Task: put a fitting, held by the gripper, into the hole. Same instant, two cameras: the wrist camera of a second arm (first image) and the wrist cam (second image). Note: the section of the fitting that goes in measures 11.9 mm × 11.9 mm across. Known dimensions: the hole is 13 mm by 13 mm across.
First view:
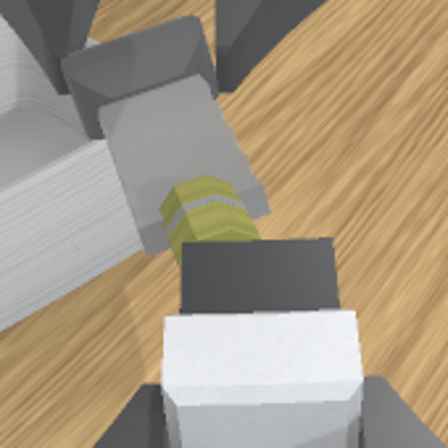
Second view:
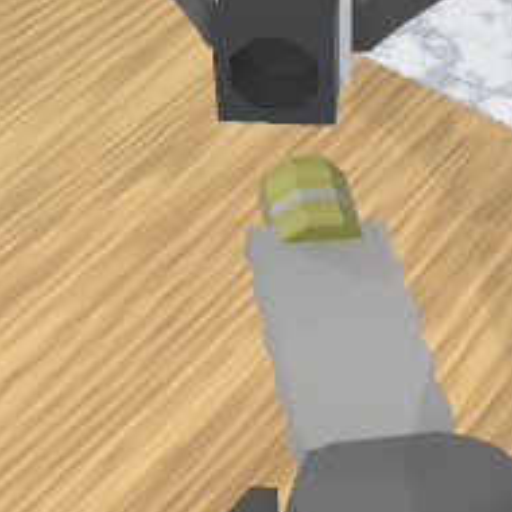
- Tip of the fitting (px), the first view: (224, 263)
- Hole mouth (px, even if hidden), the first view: (259, 286)
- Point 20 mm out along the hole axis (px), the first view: (255, 177)
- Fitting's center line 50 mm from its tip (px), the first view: (146, 88)
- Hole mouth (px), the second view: (274, 75)
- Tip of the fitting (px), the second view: (300, 182)
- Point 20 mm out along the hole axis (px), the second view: (257, 159)
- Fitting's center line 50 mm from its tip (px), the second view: (388, 489)
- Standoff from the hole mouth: 13 mm
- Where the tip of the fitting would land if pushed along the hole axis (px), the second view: (307, 130)
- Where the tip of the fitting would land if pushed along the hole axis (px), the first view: (224, 334)

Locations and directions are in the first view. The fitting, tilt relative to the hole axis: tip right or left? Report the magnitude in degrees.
Right, 15.8 deg

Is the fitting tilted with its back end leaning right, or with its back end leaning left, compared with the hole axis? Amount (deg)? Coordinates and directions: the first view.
Left, 15.8 deg

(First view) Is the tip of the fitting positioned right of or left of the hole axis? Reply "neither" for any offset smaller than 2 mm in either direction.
Left

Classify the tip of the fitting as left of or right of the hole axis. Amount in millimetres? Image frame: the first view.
Left, 5 mm

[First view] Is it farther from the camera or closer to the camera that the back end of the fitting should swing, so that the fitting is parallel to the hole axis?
Closer

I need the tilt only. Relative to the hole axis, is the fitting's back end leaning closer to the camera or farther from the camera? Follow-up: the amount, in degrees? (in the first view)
Farther, 9.0 deg

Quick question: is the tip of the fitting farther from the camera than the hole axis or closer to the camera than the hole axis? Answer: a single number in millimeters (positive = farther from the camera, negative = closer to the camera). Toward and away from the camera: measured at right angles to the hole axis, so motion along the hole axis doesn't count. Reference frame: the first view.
10

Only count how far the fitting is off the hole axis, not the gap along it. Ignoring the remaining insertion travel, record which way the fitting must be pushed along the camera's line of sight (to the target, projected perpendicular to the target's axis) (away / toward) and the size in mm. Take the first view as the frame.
Toward, 10 mm
